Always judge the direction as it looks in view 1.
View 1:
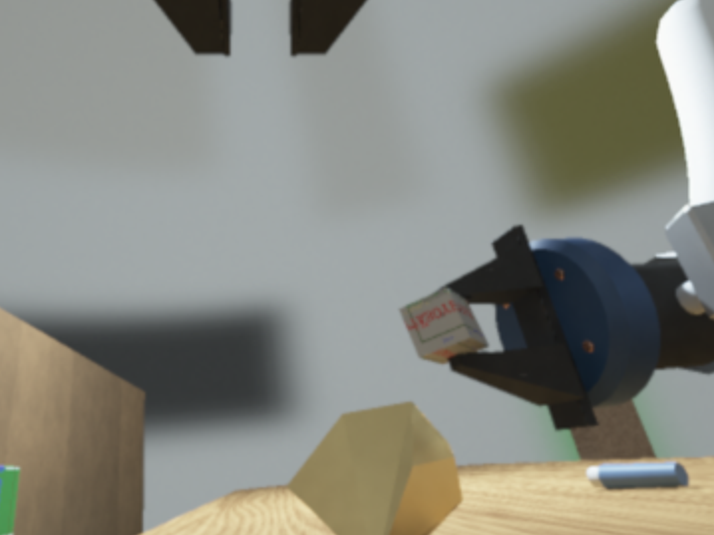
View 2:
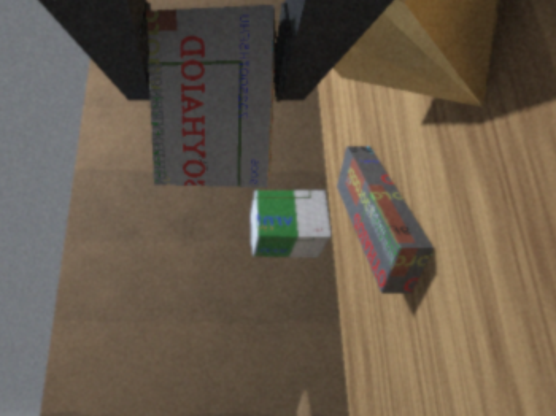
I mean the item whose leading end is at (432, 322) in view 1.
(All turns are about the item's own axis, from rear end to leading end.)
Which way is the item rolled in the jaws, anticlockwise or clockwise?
Anticlockwise
